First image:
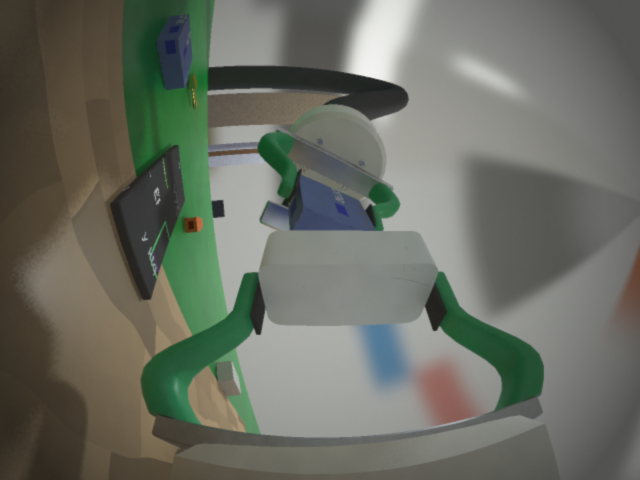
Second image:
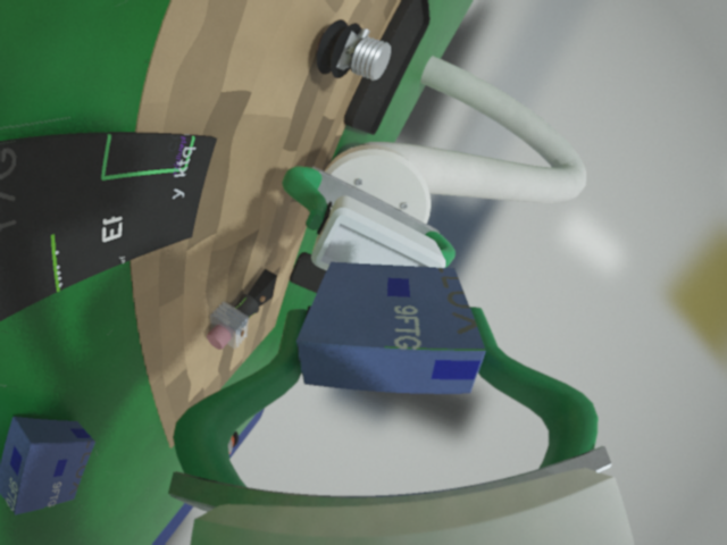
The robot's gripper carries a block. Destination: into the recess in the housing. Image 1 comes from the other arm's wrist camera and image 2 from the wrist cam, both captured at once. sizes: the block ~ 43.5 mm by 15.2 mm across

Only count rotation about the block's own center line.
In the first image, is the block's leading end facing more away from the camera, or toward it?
Toward

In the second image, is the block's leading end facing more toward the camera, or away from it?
Away
